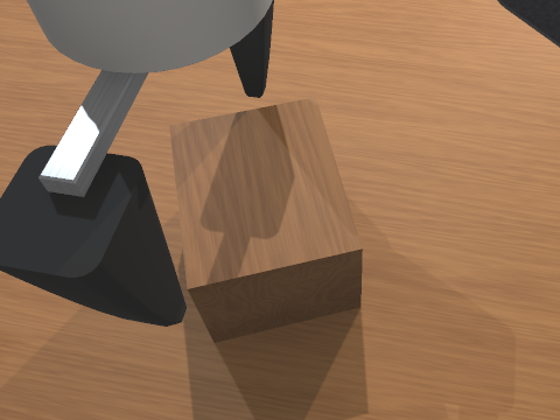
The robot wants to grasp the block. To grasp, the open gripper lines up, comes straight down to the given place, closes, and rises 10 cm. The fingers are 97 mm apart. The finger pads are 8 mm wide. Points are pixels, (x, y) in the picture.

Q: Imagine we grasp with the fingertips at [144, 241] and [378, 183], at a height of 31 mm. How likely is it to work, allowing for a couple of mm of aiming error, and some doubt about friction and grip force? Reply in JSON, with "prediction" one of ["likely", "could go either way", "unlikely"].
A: {"prediction": "likely"}
